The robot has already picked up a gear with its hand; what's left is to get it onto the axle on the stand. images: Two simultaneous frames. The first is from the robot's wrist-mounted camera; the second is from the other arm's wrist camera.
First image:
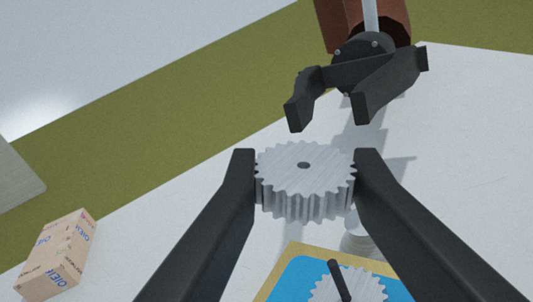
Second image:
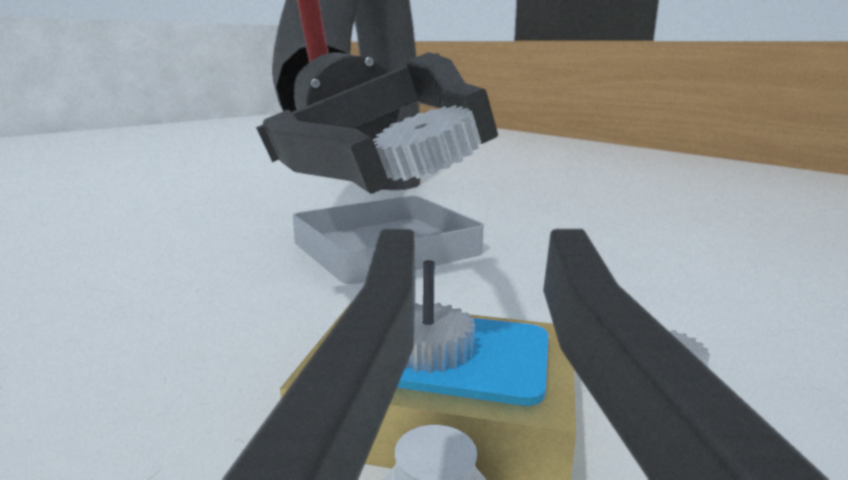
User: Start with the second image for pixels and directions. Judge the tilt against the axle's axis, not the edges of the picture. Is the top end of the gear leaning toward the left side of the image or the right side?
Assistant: Left side

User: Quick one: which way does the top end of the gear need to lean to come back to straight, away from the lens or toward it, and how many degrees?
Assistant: Away from the lens, 8.3°

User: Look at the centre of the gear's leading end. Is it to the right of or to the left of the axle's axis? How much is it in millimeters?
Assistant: 0.4 mm right

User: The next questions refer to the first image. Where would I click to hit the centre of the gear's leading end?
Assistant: [302, 191]

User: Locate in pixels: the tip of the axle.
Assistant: [331, 262]

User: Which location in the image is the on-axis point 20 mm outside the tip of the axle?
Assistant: [320, 235]

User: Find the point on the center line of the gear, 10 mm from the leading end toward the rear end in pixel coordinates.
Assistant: [303, 172]

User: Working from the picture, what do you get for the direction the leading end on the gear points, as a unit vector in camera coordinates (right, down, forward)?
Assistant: [0.01, 0.86, 0.51]

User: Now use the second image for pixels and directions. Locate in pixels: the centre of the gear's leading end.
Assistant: [431, 156]

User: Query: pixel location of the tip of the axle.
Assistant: [428, 262]

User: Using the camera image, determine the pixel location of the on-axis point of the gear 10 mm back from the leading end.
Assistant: [423, 134]

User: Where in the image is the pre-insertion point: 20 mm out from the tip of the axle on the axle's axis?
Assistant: [429, 219]

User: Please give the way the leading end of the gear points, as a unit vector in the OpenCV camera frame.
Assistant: [0.31, 0.85, 0.42]

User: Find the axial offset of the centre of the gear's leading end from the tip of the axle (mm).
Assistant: 47.5

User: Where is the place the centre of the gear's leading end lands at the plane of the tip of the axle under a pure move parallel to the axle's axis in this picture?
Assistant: [429, 262]

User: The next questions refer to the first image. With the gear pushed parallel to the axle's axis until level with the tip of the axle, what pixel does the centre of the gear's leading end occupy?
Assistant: [331, 262]
